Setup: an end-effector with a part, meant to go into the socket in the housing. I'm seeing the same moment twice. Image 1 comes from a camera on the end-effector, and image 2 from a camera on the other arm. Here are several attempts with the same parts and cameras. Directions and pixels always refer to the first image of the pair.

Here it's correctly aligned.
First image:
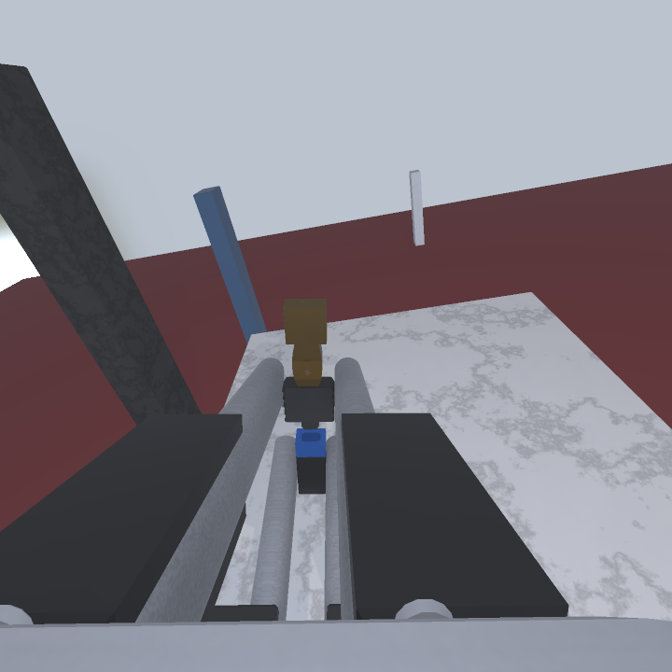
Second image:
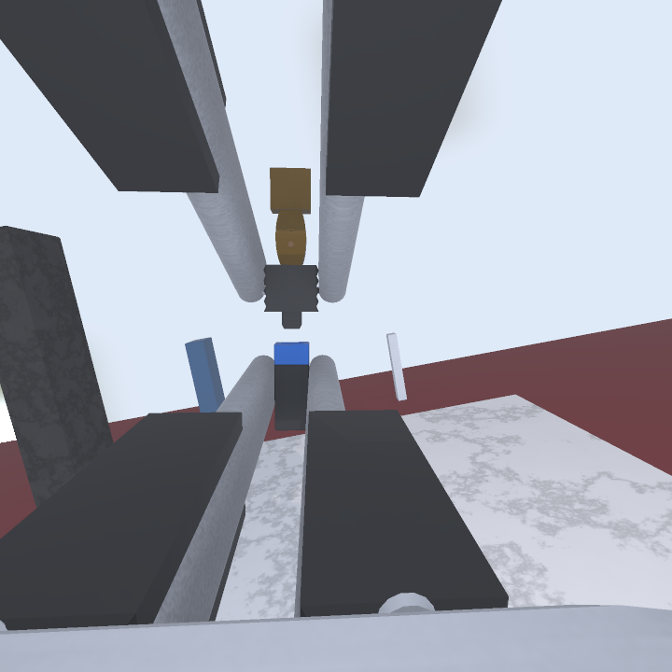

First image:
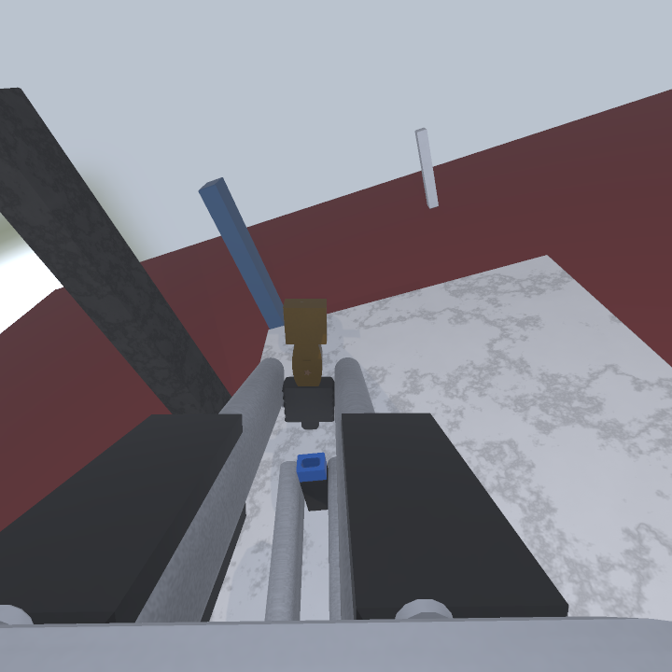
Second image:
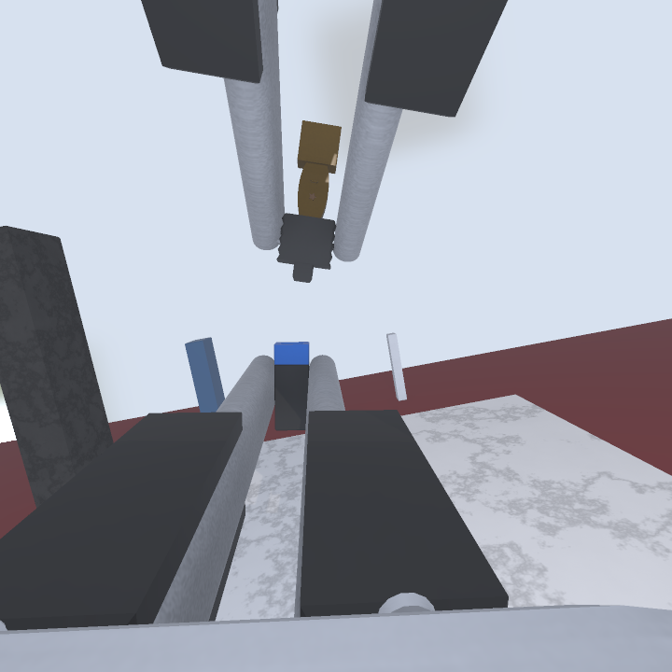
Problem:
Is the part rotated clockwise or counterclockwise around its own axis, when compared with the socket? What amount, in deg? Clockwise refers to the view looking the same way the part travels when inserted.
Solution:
0.0°
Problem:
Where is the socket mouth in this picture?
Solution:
(310, 462)
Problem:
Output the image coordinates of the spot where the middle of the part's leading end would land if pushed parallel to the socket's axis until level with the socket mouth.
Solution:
(318, 461)
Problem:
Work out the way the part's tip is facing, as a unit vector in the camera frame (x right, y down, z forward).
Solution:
[-0.01, 0.86, 0.51]

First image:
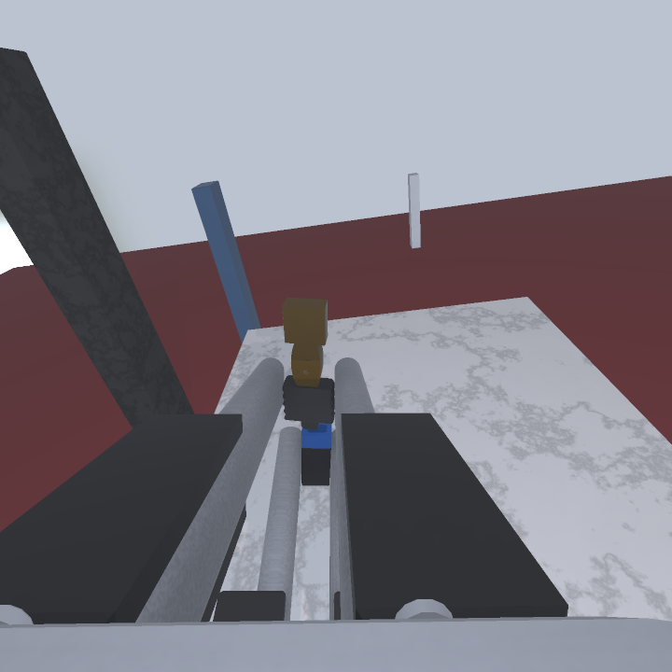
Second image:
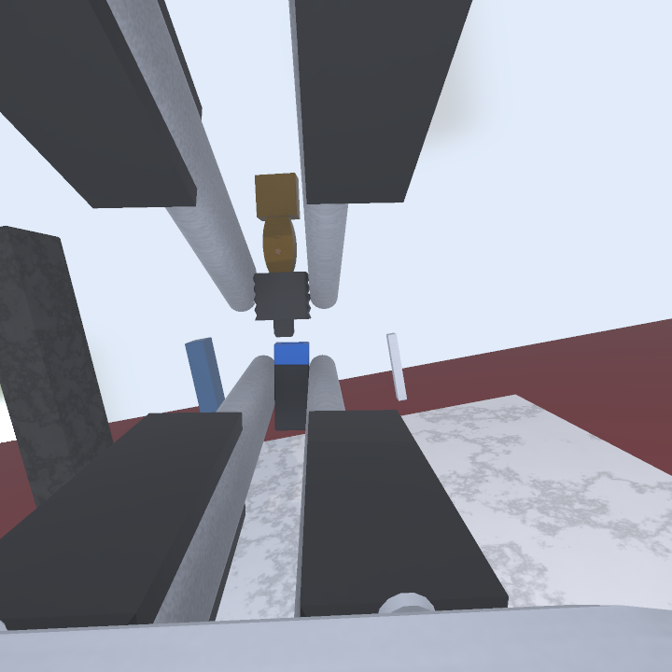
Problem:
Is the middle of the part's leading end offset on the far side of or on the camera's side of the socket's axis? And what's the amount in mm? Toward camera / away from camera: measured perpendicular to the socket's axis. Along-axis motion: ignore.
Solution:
2.4 mm to the camera's side
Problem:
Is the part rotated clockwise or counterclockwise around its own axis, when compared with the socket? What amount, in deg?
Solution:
7.6° clockwise
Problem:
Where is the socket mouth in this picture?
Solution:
(316, 427)
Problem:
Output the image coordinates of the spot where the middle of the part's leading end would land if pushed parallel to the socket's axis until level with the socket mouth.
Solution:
(310, 431)
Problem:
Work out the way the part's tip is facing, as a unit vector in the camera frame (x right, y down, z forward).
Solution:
[-0.01, 0.86, 0.51]

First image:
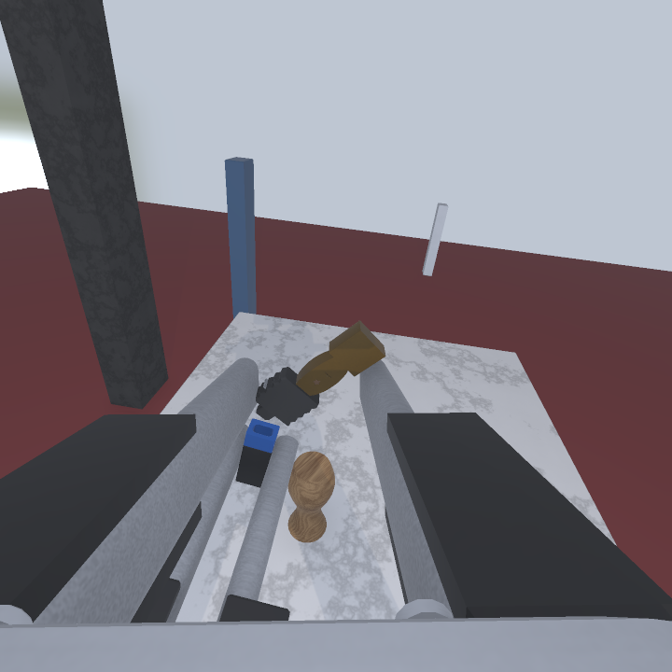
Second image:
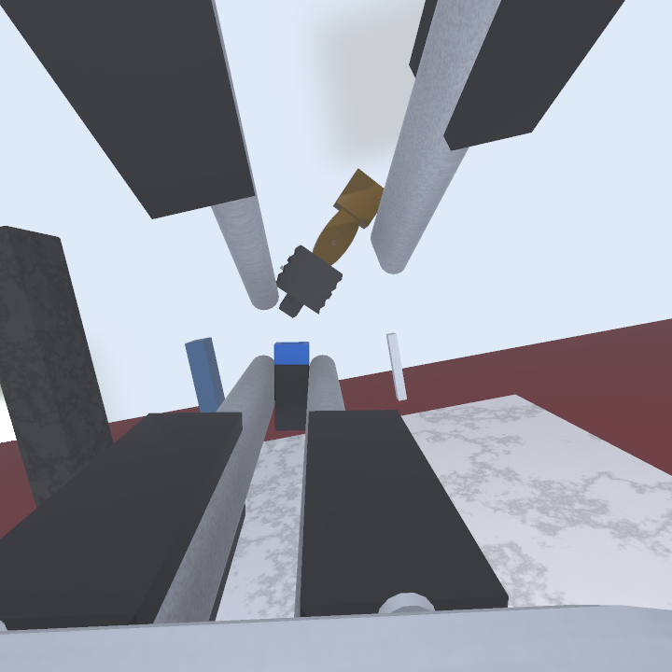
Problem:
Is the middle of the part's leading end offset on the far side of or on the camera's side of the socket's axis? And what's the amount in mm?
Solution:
2.9 mm to the camera's side
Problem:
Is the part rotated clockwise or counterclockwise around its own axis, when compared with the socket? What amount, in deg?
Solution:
6.9° counterclockwise
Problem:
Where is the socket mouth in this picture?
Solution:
(263, 429)
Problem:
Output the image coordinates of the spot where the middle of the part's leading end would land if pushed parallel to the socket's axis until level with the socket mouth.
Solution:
(257, 433)
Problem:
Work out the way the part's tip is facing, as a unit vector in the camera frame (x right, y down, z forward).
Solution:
[-0.76, 0.55, 0.35]
